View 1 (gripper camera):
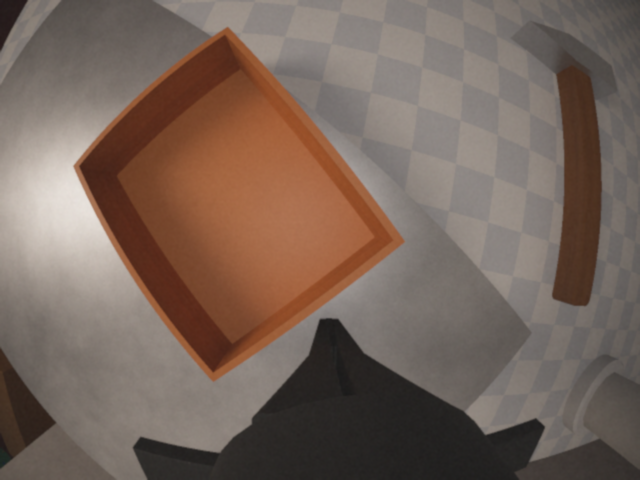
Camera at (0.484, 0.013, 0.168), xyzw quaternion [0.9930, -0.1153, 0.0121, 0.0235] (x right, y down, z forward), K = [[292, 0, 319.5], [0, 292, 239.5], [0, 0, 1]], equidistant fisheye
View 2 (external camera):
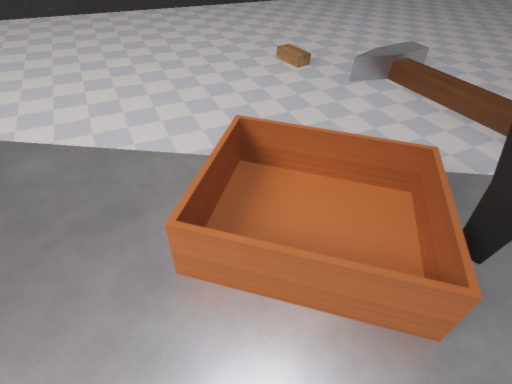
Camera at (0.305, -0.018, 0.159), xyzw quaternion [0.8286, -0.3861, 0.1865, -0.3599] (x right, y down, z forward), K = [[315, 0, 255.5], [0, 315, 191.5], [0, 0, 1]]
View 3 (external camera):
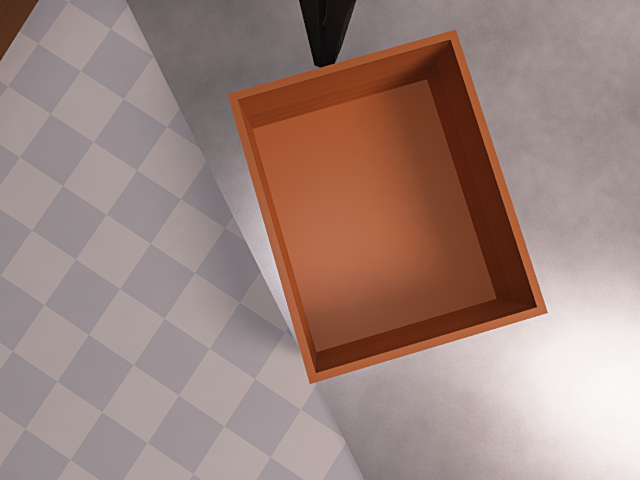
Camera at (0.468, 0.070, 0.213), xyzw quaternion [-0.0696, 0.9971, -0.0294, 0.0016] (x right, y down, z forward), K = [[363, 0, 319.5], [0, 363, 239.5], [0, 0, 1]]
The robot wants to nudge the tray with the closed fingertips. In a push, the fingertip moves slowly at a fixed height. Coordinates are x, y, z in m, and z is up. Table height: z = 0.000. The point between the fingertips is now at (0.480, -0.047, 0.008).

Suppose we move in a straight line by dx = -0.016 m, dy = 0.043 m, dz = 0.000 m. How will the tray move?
It slides along with almost no turn.

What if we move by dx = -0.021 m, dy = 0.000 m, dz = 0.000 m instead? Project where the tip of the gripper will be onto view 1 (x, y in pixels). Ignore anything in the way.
(293, 338)

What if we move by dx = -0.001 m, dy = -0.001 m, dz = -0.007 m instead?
(327, 329)

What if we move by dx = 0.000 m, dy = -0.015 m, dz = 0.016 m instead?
(336, 365)

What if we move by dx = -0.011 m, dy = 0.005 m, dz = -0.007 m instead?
(308, 323)
